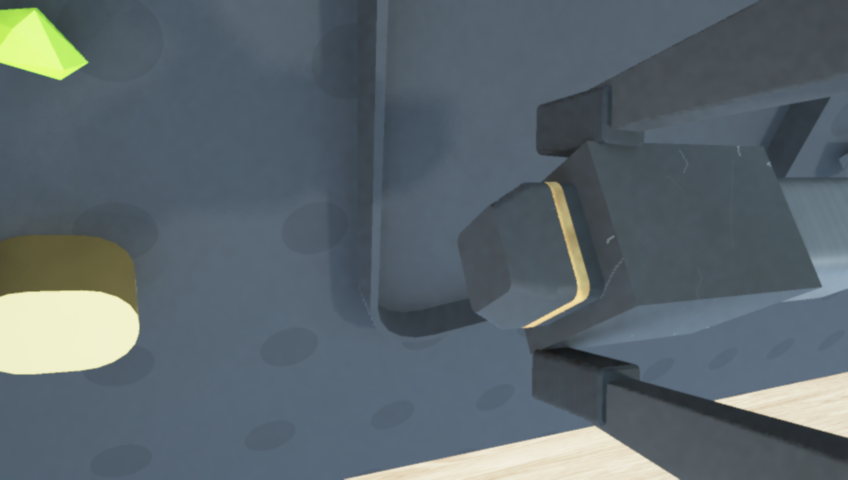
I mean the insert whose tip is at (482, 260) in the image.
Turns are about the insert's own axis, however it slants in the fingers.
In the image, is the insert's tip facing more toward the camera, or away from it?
Toward
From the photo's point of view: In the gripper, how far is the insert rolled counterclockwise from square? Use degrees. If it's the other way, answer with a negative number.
23.1
